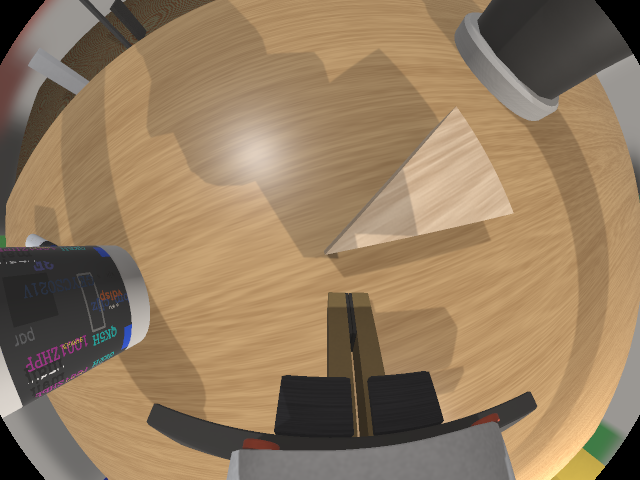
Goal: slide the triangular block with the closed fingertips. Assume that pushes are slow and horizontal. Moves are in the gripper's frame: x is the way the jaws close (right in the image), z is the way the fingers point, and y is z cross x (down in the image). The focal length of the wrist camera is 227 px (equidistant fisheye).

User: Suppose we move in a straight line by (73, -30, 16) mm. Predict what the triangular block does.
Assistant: It slides along with almost no turn.
